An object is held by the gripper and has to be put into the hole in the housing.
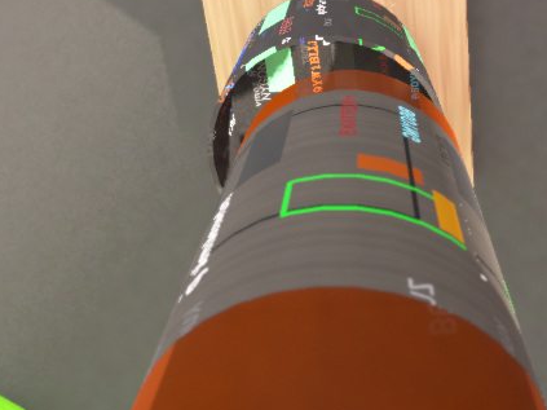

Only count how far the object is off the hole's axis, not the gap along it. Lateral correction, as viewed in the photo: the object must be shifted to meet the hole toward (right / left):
Left

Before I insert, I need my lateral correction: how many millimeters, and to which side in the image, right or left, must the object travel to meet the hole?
6.3 mm, left

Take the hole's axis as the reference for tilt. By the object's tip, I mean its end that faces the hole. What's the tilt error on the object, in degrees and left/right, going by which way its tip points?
2° right

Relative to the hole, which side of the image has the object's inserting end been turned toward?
Right

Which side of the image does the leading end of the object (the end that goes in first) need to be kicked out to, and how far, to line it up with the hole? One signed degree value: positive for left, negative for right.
2°
